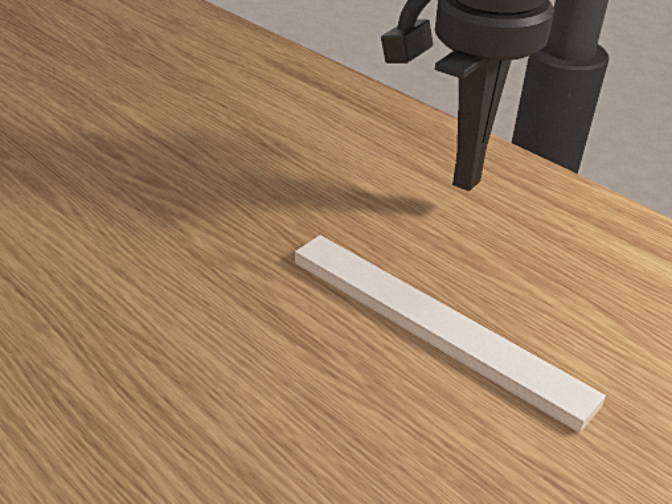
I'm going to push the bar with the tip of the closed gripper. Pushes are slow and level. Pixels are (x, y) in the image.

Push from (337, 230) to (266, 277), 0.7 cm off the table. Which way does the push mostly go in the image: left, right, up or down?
left

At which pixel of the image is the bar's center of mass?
(435, 322)

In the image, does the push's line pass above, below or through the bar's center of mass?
Above it

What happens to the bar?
It slides, and turns counterclockwise by about 25° (seen from above).
